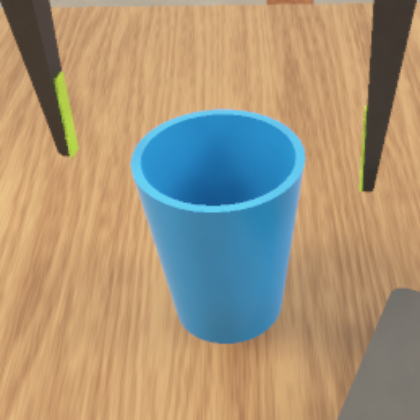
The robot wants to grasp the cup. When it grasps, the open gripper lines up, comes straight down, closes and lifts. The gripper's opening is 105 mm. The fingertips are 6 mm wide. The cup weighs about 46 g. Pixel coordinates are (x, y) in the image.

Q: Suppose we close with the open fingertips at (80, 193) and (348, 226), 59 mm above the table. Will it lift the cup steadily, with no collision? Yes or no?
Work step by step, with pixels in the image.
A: Way in: clear.
The fingers overlap it by 20 mm from their tips.
Width at the pads: 61 mm
Once gripped, the pads press on it about 10° from head-on.
Weight: about 46 g
Center of mass: (224, 238), 8 mm horizontally from the middle of where it's gripped
The pads can hold that.
Answer: Yes
